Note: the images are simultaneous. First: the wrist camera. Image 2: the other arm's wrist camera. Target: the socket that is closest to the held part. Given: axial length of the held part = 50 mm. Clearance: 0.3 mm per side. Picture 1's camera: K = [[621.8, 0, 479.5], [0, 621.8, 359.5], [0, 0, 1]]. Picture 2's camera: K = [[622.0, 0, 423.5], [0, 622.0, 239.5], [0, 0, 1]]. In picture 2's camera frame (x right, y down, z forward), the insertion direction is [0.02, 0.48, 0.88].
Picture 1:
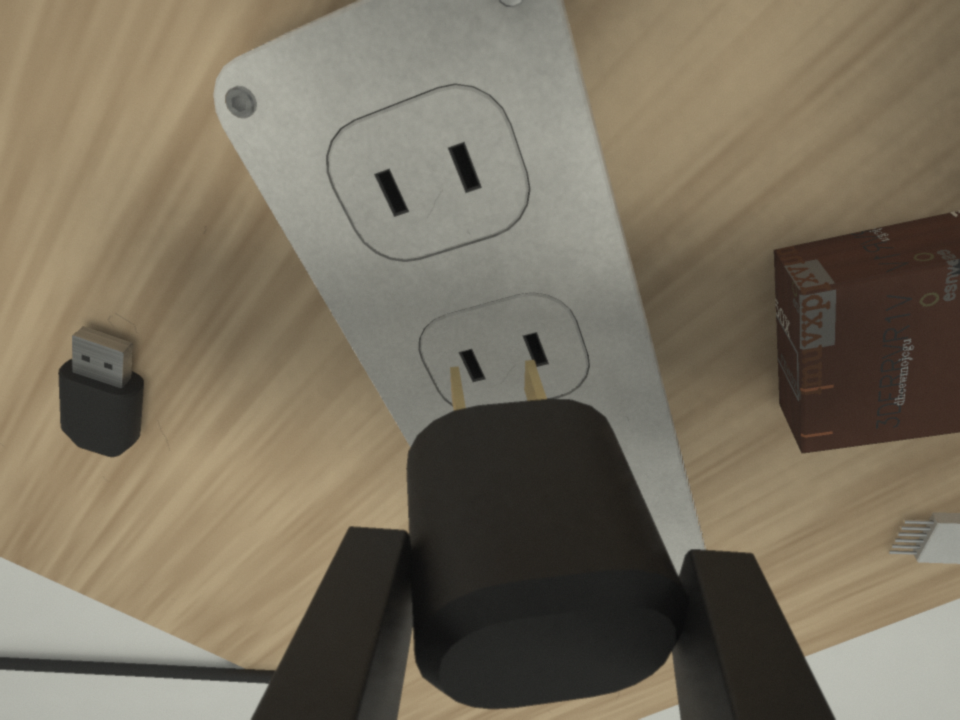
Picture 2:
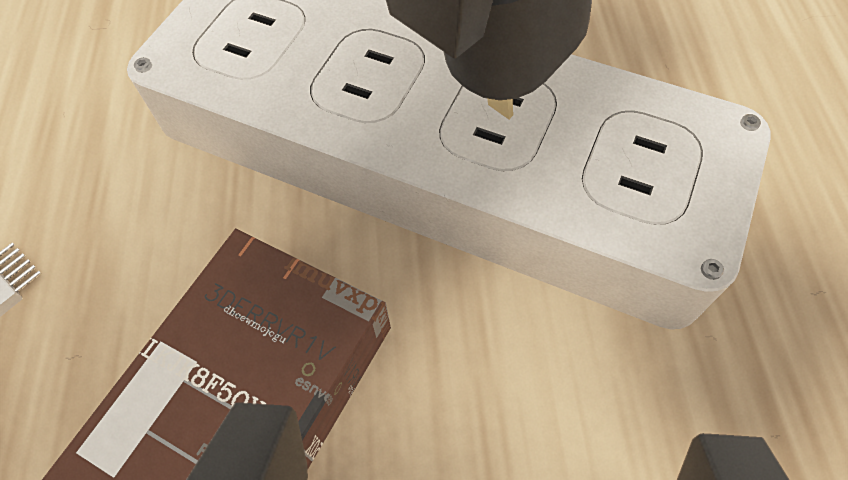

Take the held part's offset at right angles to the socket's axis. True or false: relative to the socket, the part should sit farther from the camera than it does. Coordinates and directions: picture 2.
True
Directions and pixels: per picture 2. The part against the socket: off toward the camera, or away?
toward the camera
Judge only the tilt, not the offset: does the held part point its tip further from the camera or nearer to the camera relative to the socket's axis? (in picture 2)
further
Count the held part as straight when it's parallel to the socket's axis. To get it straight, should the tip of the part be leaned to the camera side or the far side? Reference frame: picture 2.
Lean it 11° to the camera side.
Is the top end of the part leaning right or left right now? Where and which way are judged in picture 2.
Left
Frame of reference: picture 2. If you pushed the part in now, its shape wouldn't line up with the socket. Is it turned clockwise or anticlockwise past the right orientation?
It's turned clockwise past it.
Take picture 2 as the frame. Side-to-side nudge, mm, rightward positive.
-3.9 mm
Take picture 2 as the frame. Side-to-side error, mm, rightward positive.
3.9 mm
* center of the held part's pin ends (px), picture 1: (491, 377)
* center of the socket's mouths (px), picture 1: (503, 358)
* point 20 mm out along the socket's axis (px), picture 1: (496, 430)
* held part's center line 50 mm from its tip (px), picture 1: (558, 659)
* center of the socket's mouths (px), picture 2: (498, 116)
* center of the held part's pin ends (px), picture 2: (519, 91)
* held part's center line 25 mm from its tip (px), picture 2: (515, 21)
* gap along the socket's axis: 10.8 mm
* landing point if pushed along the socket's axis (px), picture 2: (514, 121)
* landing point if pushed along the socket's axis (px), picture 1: (496, 341)
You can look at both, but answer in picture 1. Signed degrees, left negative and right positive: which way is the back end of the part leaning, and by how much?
+12°
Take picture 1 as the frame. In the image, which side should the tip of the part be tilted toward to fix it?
Right
